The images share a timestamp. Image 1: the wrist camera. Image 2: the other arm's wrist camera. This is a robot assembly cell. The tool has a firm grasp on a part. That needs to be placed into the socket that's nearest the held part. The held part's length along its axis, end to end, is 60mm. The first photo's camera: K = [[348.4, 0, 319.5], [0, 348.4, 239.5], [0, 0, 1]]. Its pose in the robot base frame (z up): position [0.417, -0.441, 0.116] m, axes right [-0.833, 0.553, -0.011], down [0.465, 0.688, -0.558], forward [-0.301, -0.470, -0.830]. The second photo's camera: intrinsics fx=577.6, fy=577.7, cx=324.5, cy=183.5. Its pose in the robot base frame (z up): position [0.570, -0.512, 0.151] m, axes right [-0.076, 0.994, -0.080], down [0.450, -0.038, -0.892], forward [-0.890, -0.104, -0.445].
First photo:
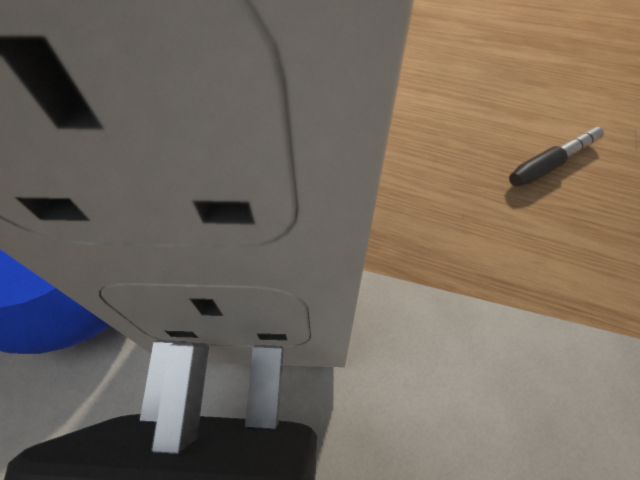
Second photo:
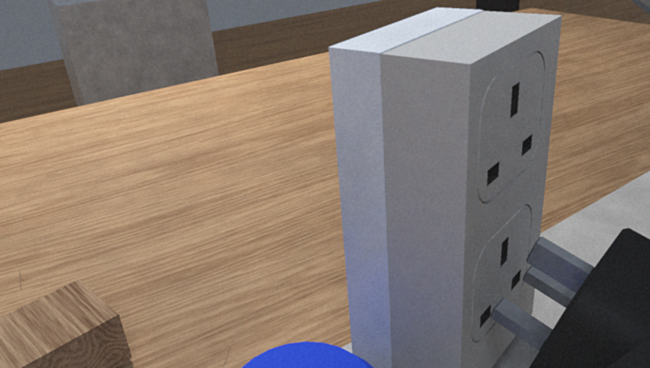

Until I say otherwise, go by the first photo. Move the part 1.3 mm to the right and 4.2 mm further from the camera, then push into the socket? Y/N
No. Tilt the part's back end 5 deg to the left and 17 deg nearer to the camera, pivoting on its tip. Then make that move, and guide it straight in.
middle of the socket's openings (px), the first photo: (216, 321)
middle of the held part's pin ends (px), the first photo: (205, 342)
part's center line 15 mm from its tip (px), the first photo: (194, 427)
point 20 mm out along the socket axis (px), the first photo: (195, 424)
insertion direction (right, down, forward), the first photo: [0.03, -0.83, 0.56]
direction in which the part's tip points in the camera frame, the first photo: [0.05, -0.96, 0.28]
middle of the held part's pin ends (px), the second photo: (523, 266)
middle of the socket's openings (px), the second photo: (503, 272)
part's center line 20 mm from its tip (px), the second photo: (587, 306)
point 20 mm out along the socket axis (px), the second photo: (569, 294)
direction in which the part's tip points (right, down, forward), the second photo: [-0.74, -0.49, 0.45]
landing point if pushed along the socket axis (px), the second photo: (504, 260)
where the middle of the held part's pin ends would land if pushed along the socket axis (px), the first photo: (211, 313)
